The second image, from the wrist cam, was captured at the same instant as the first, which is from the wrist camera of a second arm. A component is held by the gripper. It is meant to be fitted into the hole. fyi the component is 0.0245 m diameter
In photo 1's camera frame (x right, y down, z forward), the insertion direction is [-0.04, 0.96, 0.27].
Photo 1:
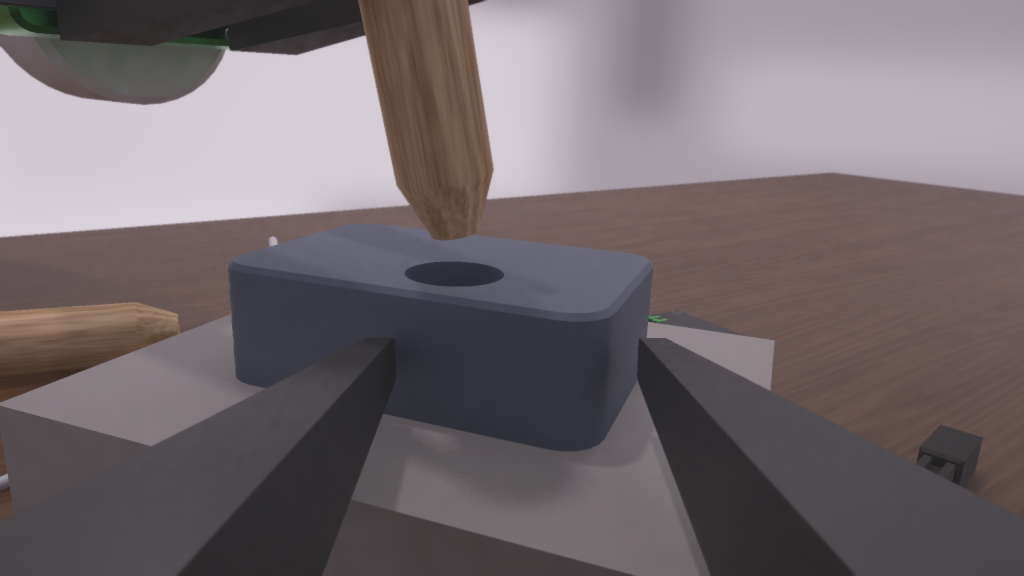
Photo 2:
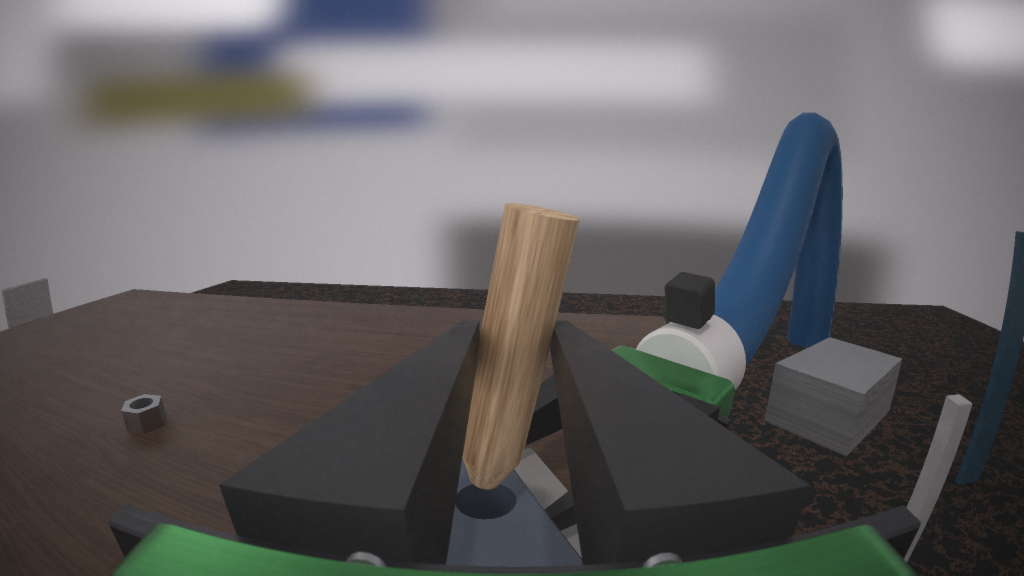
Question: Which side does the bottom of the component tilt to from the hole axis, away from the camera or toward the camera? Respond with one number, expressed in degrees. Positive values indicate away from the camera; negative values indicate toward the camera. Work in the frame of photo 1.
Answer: 5
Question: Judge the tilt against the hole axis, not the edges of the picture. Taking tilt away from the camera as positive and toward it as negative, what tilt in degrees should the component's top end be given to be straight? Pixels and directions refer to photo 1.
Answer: +5°
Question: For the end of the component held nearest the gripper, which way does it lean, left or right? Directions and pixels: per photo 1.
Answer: left
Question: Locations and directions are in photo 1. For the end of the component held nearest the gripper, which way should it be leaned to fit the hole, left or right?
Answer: right
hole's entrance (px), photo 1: (454, 273)
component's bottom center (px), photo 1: (455, 232)
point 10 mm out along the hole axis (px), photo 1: (455, 235)
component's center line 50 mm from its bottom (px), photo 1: (418, 26)
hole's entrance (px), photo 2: (485, 499)
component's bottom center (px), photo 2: (484, 479)
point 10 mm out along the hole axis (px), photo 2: (484, 481)
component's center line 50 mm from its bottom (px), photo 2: (507, 373)
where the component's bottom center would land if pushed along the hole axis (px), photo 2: (485, 499)
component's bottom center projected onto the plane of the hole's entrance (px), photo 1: (454, 273)
